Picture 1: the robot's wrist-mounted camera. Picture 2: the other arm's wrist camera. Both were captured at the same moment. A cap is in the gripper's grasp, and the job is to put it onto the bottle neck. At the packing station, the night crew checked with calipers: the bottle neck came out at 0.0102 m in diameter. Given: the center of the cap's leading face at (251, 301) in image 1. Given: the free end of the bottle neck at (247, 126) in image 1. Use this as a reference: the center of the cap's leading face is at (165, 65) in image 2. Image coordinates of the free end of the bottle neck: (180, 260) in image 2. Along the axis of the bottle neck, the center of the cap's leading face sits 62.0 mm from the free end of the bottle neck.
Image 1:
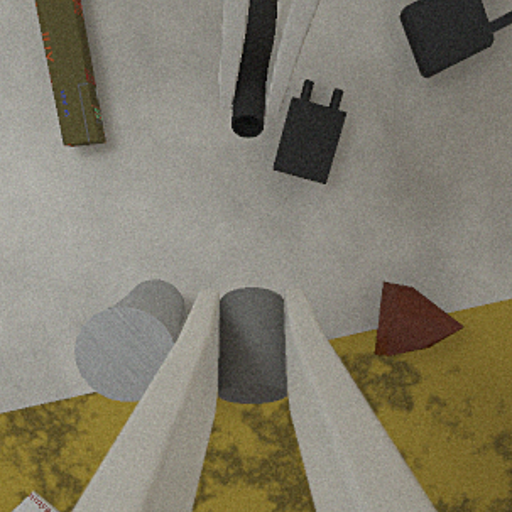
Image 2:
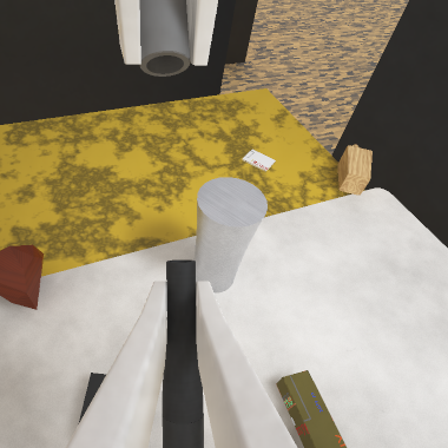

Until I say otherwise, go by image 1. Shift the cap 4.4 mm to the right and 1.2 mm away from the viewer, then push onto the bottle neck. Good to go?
Not yet. That move goes the wrong way. Tilt the cap's tail end 3° to the left, pivoting on its leading end. Shift the cap 4.4 mm to the left and 1.2 mm away from the viewer. Then push it straight on.
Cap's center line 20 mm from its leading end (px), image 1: (252, 378)
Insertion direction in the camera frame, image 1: [0.04, -0.88, 0.48]
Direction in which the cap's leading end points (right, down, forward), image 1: [-0.01, -0.89, 0.45]
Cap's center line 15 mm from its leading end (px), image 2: (161, 13)
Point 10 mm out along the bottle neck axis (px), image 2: (180, 231)
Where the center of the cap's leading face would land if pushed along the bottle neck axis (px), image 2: (168, 261)
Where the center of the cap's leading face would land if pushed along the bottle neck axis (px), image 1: (261, 124)
